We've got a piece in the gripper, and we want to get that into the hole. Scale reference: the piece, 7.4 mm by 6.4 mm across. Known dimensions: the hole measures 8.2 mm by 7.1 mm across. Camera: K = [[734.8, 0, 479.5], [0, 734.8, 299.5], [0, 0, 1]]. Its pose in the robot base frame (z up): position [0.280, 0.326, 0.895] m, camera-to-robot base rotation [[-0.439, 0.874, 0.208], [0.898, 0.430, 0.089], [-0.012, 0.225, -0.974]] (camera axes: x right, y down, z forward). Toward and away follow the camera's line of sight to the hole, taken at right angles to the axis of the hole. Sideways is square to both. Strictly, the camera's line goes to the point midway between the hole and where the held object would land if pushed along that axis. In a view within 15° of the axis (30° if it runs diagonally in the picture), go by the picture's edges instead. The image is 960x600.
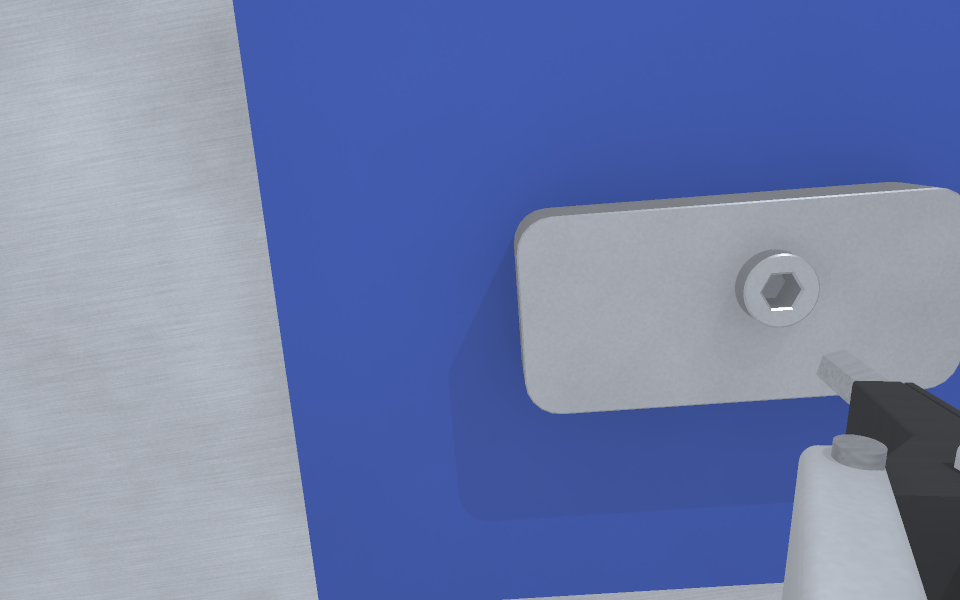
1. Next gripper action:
Swing the piece's tail end 2° up in the image and 3° farther from the camera, pivoting on its tip. Twist it 14° clockwise, as seen from its tail end. Shift the piece 7 mm up in the image and 4 mm closer to the camera. Then slide it straight in.
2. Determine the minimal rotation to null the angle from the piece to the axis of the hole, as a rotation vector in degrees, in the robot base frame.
[-3, -2, 0]
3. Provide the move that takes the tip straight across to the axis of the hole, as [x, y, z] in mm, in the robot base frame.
[-7.1, -3.8, 0.0]
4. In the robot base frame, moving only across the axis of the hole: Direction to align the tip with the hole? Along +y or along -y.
-y
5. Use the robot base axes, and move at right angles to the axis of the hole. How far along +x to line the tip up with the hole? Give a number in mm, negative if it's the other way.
-7
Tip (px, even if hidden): [836, 367]
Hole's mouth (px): [782, 291]
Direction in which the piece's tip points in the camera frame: [0.07, -0.23, 0.97]
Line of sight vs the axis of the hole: 25°
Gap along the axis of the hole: 26 mm
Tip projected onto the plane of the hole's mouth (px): [780, 329]
